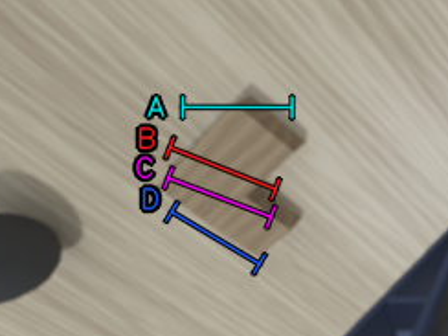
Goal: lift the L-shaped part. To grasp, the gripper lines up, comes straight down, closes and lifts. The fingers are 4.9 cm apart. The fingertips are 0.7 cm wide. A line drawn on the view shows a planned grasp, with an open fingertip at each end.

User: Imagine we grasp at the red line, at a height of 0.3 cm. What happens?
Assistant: It's held firmly, and lifts cleanly.
